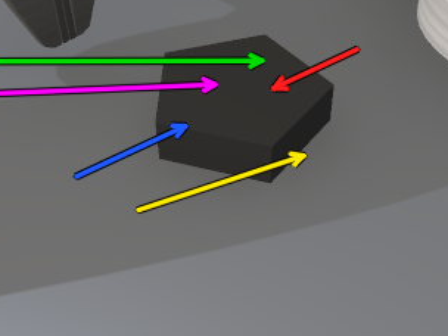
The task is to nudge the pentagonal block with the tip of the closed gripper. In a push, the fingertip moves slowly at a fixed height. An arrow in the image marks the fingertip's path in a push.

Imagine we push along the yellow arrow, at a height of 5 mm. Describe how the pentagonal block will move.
It slides, and turns counterclockwise by about 30° (seen from above).
